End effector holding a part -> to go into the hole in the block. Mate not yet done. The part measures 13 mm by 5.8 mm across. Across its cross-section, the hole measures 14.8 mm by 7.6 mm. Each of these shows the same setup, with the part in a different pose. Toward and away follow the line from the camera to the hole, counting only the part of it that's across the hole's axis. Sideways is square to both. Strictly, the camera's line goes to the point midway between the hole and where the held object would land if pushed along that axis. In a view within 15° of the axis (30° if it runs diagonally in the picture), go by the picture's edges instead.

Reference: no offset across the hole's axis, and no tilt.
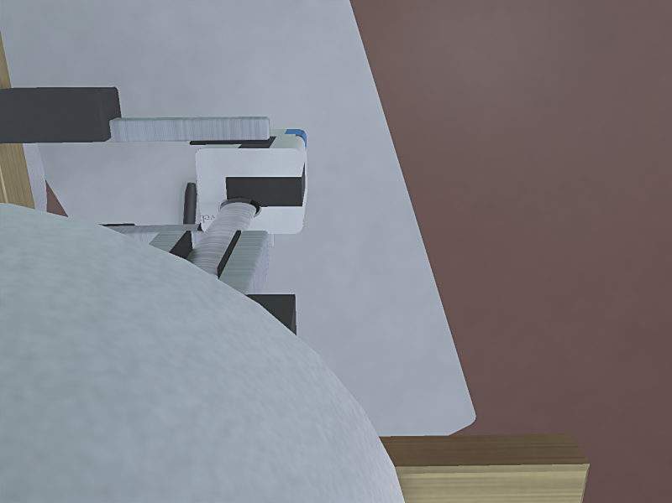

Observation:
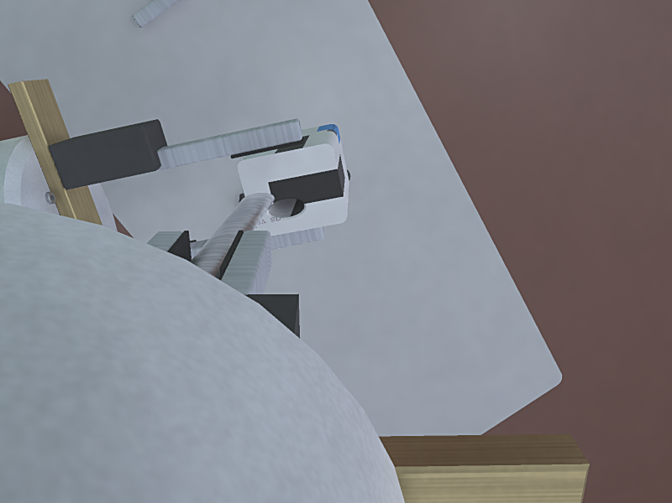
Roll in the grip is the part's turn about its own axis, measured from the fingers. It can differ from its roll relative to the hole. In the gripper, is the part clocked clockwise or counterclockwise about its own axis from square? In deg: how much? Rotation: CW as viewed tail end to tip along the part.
counterclockwise, 13°
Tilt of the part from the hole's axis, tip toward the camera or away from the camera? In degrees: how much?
toward, 5°
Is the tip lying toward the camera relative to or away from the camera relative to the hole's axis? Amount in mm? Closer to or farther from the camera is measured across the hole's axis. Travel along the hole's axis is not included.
toward, 2.6 mm
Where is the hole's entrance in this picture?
(286, 208)
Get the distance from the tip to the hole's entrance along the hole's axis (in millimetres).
15.9 mm

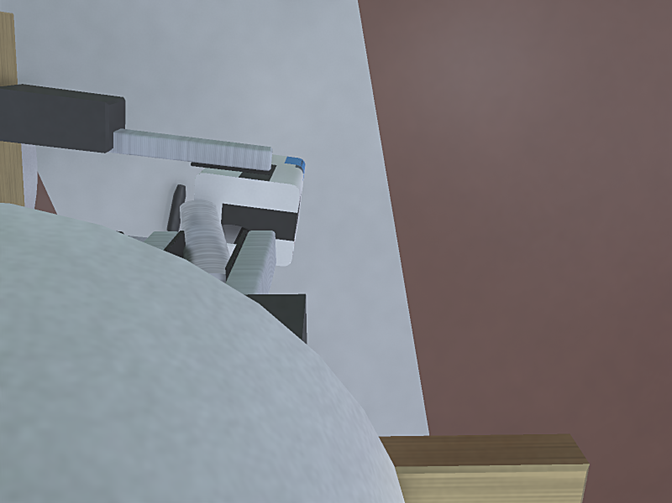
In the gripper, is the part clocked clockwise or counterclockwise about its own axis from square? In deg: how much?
clockwise, 4°
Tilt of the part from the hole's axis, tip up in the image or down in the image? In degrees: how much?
up, 2°
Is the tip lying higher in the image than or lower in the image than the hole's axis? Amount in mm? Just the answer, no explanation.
higher, 11.4 mm
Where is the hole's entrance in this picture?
(232, 235)
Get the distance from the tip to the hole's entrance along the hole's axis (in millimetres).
2.3 mm

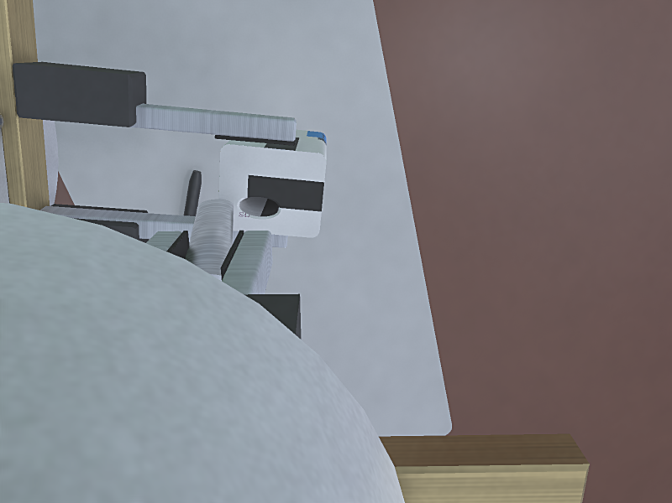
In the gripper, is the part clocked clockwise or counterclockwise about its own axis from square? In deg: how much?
0°
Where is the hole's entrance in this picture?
(258, 207)
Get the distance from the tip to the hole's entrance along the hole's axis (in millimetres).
2.2 mm

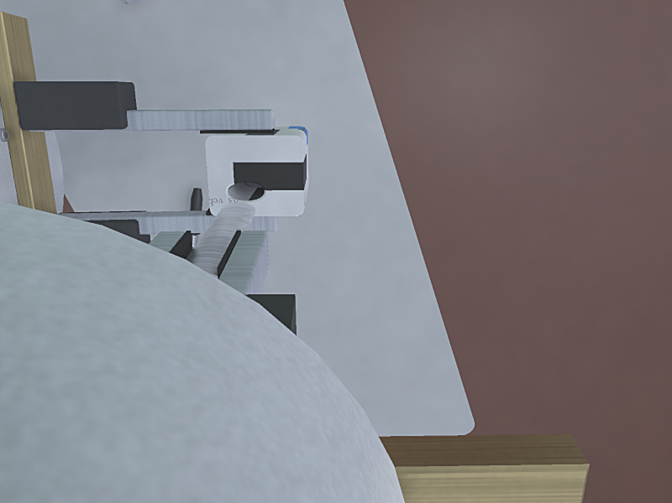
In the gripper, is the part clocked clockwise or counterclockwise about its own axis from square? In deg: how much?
0°
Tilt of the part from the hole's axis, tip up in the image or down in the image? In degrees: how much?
up, 3°
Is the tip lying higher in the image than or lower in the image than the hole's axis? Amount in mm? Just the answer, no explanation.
lower, 3.3 mm
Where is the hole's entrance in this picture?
(245, 191)
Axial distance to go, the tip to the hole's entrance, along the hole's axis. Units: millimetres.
Hard to tell when looking along the axis: roughly 11 to 34 mm. A side view would settle it.

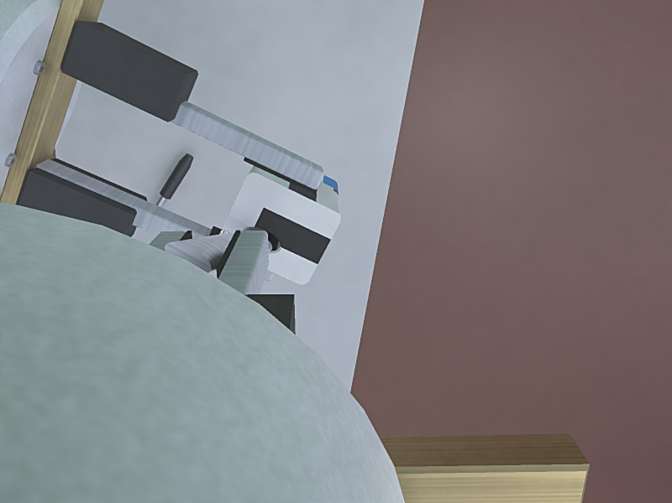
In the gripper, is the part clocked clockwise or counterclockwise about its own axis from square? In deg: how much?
clockwise, 28°
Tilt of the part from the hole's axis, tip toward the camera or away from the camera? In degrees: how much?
away, 11°
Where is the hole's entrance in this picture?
(261, 239)
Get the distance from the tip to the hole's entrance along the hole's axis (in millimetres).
1.7 mm

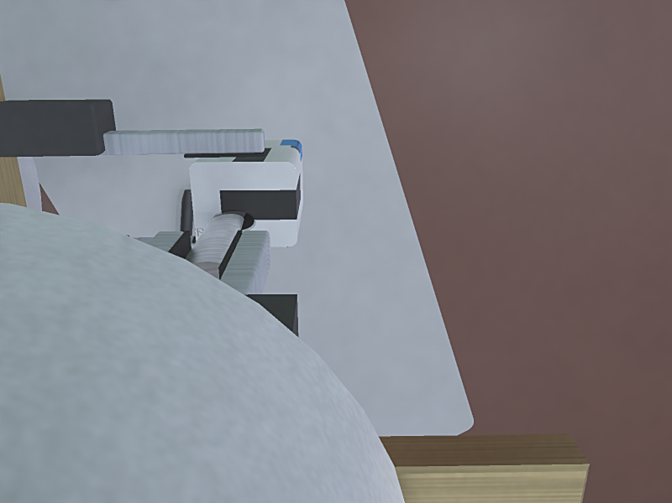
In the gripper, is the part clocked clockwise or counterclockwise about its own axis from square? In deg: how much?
counterclockwise, 7°
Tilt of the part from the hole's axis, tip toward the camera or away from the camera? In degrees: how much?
away, 7°
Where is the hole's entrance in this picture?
(234, 221)
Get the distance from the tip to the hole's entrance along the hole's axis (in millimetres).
0.8 mm

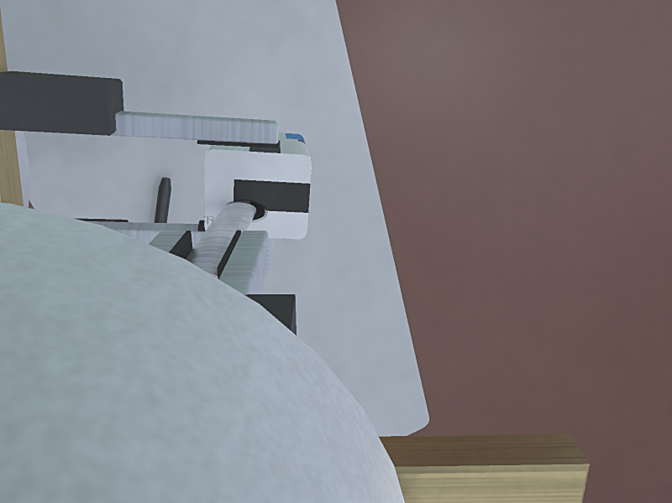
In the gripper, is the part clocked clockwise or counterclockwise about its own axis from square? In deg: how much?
0°
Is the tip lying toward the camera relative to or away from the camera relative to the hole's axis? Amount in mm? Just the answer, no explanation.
toward, 0.1 mm
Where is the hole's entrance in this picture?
(245, 211)
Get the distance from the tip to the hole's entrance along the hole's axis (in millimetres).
0.7 mm
